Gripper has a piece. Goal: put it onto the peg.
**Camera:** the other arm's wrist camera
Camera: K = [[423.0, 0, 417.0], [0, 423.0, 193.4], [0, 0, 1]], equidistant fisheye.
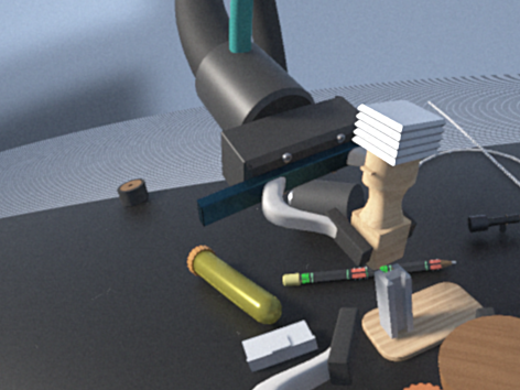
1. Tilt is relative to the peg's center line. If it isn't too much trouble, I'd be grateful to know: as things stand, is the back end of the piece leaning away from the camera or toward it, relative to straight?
Toward

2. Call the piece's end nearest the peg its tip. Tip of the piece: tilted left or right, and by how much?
Left by 13°

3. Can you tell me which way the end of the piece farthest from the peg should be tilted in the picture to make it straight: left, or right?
Left

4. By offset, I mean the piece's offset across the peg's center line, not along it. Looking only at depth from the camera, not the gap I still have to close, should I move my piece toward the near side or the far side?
Toward the far side.

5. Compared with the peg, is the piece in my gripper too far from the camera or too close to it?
It's too close to the camera.

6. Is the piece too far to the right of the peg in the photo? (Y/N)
N

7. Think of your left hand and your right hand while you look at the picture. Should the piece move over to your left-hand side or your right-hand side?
It should move over to the right-hand side.

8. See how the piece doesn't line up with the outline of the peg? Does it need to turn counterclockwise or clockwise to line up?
clockwise

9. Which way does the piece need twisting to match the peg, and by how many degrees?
Clockwise, 16°

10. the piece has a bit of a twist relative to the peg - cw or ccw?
ccw
